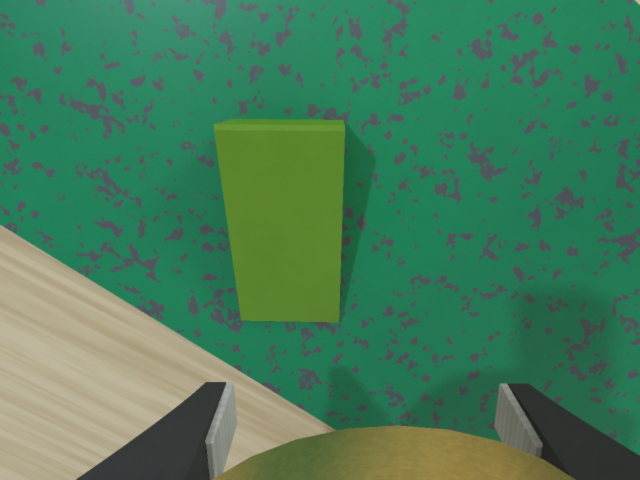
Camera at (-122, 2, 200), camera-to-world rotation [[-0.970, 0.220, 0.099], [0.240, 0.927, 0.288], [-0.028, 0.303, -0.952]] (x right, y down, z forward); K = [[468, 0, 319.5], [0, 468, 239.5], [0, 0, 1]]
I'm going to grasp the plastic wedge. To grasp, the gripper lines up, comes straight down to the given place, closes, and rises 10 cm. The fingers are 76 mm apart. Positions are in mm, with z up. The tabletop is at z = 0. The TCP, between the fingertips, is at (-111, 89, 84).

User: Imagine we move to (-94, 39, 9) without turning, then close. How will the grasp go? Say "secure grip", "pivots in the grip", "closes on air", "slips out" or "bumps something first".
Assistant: secure grip
